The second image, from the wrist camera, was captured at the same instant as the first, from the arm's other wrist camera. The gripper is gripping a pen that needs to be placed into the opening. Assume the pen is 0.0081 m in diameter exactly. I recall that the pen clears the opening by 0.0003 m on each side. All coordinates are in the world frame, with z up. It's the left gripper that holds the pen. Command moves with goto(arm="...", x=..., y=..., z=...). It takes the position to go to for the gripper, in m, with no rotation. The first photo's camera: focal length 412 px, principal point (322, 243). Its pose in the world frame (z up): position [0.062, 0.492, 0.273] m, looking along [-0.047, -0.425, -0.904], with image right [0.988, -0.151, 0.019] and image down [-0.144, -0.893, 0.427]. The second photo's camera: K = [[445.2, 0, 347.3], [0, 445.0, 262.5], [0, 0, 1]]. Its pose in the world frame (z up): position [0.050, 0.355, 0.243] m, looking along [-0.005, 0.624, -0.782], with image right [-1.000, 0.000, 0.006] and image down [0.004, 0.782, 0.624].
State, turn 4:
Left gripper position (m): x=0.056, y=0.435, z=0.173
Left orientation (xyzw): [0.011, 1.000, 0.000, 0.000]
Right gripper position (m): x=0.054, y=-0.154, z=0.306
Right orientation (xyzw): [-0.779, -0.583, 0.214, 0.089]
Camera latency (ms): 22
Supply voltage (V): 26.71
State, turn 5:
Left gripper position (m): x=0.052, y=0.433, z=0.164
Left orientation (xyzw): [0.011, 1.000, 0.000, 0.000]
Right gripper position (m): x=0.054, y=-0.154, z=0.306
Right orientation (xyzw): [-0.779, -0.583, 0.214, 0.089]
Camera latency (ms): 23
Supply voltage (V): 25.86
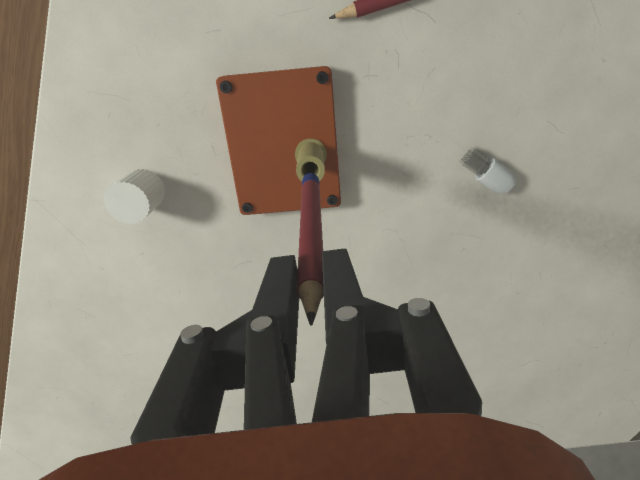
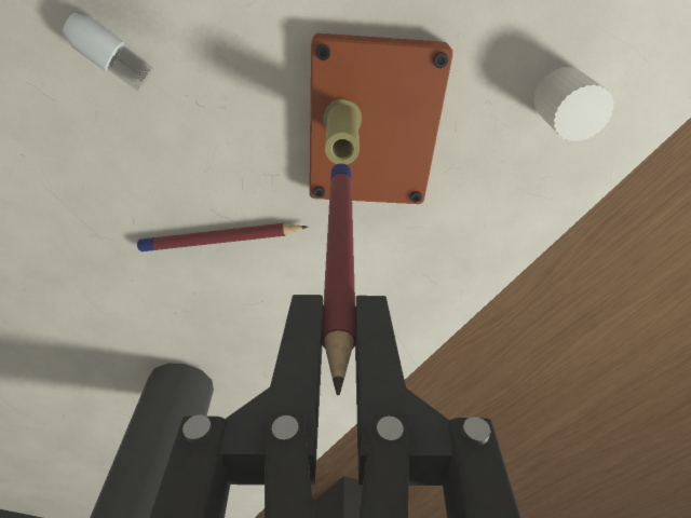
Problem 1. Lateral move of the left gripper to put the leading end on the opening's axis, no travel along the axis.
goto(arm="left", x=0.052, y=0.433, z=0.164)
